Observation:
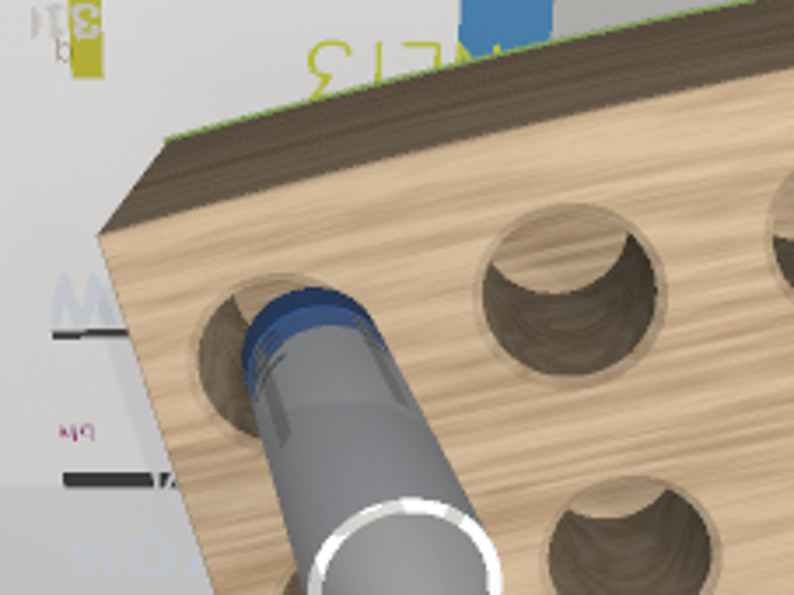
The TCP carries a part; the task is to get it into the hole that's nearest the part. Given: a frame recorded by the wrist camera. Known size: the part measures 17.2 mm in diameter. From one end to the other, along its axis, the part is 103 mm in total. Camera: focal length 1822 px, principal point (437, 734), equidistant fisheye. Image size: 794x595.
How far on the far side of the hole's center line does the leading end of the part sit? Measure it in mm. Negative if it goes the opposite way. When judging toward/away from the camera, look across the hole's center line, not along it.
-5.2

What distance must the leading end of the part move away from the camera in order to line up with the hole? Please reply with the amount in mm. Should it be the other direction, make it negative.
+5.2

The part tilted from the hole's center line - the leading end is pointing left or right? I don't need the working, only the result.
left

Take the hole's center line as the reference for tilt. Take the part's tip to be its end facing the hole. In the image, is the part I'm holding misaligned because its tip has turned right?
No

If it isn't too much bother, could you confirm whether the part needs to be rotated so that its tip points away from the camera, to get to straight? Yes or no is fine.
No

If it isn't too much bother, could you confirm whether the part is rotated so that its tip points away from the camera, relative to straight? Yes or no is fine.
Yes

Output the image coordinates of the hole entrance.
(282, 366)

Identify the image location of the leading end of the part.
(310, 352)

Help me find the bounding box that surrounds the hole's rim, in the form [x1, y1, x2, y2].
[196, 283, 368, 445]

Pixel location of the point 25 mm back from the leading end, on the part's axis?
(337, 419)

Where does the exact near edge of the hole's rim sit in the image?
(303, 285)

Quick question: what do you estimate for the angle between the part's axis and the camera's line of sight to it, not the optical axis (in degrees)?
18

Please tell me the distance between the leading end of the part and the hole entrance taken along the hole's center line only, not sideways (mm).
7.6

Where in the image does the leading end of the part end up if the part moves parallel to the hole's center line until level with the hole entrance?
(315, 334)

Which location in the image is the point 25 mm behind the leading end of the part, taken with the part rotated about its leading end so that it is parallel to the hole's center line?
(294, 422)
